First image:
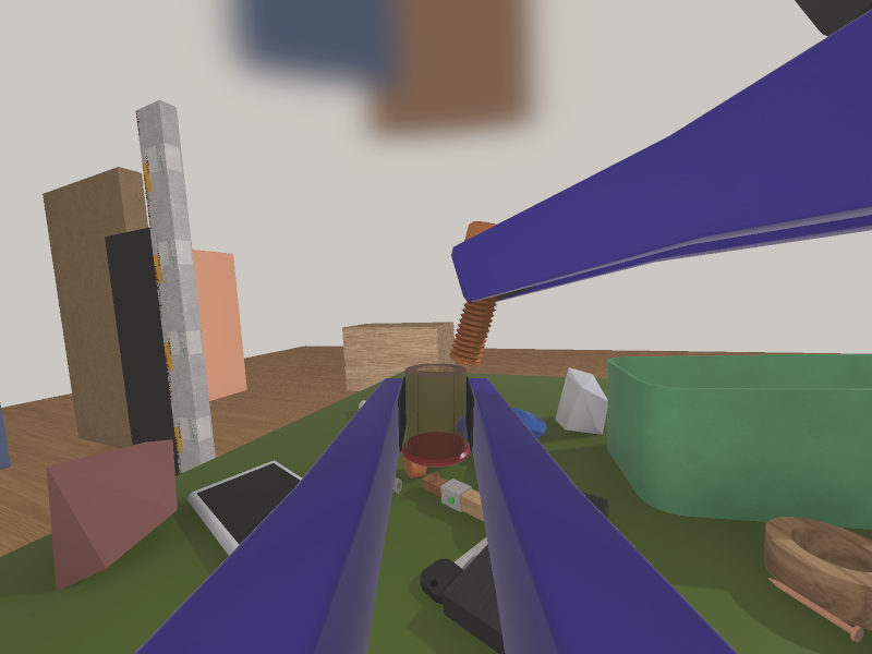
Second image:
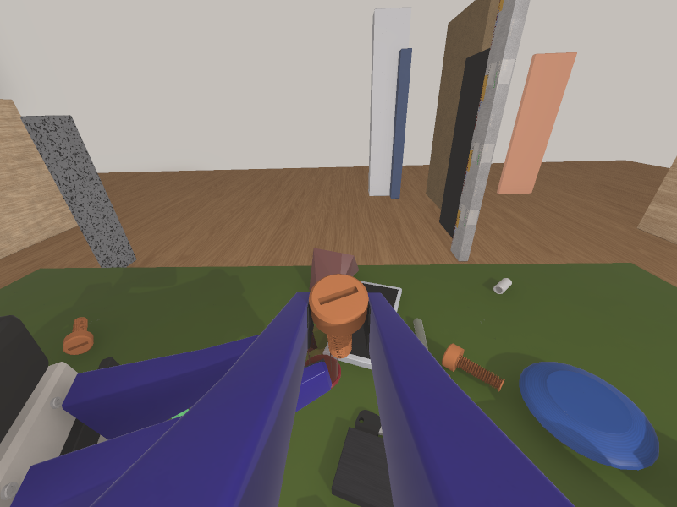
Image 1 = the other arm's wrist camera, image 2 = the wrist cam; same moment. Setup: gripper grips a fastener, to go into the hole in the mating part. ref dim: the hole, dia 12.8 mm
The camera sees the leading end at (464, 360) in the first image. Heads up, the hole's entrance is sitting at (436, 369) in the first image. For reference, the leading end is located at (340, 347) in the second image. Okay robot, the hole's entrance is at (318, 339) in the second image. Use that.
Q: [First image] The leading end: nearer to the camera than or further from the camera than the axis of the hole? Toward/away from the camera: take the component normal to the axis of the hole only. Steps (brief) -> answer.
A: The first image: leading end at (464, 360), hole at (436, 369)
The second image: leading end at (340, 347), hole at (318, 339)
Let g be the gap along the axis, d the offset away from the first image's camera, and s the offset to the right in the first image
s ≈ 10.0 mm
In the first image it looks 3.3 mm out along the axis: 0.98 g + 0.21 d - 0.01 s = 3.3
In the second image it looks 10.6 mm across the axis (right is positive): 0.98 d + 0.21 s = 10.6
Solving: g = 1.6 mm, d = 8.7 mm
=> Further
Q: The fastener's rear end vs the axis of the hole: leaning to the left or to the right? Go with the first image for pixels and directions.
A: Right
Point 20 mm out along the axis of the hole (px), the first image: (436, 310)
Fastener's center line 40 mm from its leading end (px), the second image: (338, 306)
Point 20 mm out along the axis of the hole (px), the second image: (316, 312)
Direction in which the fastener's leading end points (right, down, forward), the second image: [0.02, 0.68, 0.73]
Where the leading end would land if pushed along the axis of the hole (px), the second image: (340, 349)
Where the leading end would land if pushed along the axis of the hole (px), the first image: (464, 364)
